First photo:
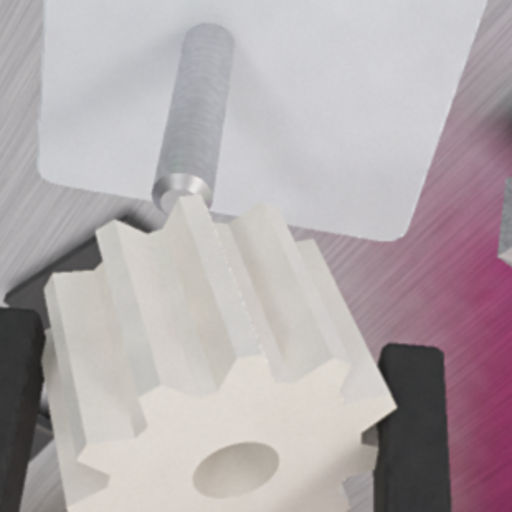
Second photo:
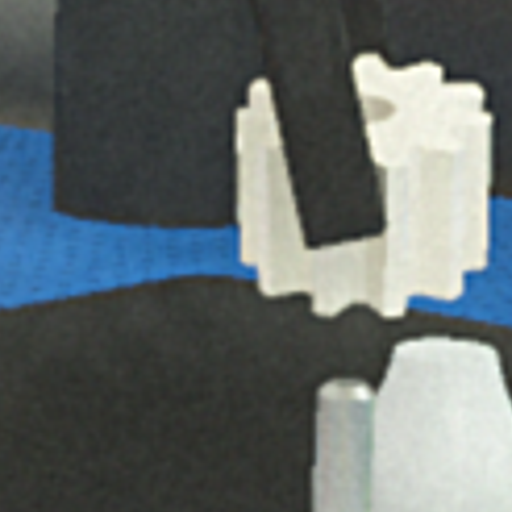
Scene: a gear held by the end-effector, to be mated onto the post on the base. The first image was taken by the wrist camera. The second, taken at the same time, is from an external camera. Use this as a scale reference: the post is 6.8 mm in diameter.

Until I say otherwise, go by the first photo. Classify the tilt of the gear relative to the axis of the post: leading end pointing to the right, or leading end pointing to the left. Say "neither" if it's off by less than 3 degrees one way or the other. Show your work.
Leading end at (182,306)
10 mm back along its center line: (209,389)
If it were straight, that would be at (169,392)
The difference has a component of 39.8 px to the right
At about 11.4 px/mm, that's 39.8 / 11.4 = 3.5 mm
Its rear end leans asin(3.5 / 10) = 20° that way, so its leading end points to the left
=> Left
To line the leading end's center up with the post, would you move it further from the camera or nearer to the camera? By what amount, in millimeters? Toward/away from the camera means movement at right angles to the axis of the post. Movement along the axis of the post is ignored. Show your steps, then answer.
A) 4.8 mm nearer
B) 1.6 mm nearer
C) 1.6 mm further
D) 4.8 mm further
The first photo: leading end at (182,306), post at (180,204)
The second photo: leading end at (363,252), post at (347,382)
Let g be the gap along the axis, d the offset away from the first photo's camera, and s the offset to the right in the first photo
s ≈ 1.9 mm
In the first photo it looks 9.6 mm out along the axis: 0.68 g + 0.73 d - 0.01 s = 9.6
In the second photo it looks 14.9 mm out along the axis: 0.97 g + 0.06 d - 0.23 s = 14.9
Solving: g = 15.9 mm, d = -1.6 mm
=> C
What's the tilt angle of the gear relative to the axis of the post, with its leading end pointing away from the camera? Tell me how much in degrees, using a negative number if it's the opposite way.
3
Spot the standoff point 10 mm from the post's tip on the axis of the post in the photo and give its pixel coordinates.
(168,271)
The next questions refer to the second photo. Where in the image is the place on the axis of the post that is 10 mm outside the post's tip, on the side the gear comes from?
(350,298)
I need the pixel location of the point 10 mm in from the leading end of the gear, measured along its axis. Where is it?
(363,175)
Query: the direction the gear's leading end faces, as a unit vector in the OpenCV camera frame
[-0.01, 0.90, 0.43]
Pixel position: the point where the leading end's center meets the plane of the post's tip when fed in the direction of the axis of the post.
(358,387)
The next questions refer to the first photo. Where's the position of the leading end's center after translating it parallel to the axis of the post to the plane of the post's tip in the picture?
(200,195)
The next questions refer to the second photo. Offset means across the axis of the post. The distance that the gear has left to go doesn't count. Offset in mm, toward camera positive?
2.3 mm
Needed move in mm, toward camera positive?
-2.3 mm
